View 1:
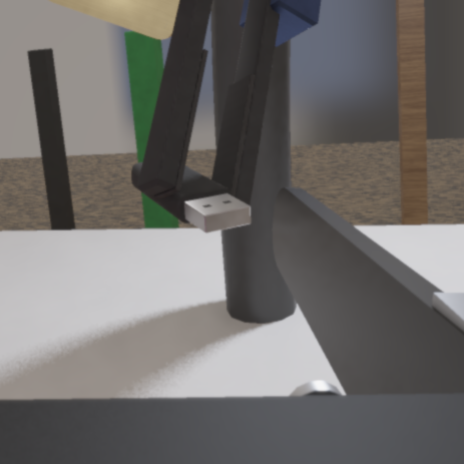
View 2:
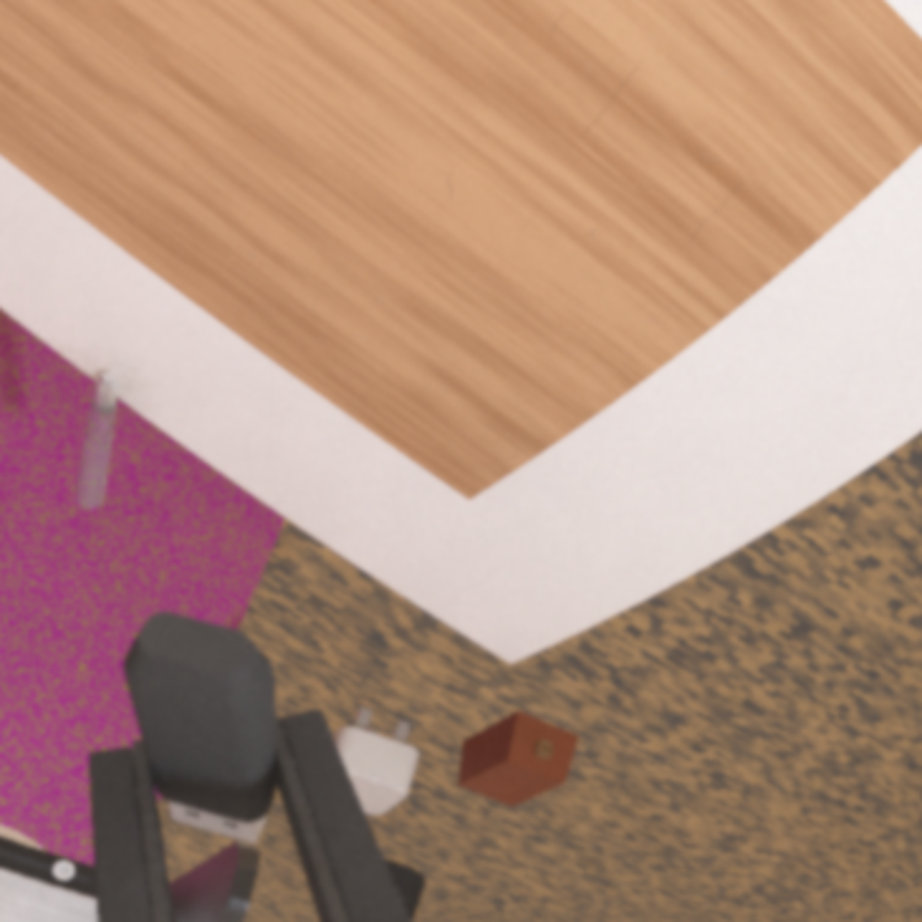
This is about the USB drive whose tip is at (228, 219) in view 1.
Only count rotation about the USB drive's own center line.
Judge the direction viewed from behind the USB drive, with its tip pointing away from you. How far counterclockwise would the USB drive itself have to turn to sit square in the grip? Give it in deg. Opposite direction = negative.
31

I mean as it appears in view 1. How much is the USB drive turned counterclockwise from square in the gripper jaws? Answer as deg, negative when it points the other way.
31

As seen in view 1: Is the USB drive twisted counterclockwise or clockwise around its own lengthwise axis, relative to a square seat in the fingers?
Counterclockwise
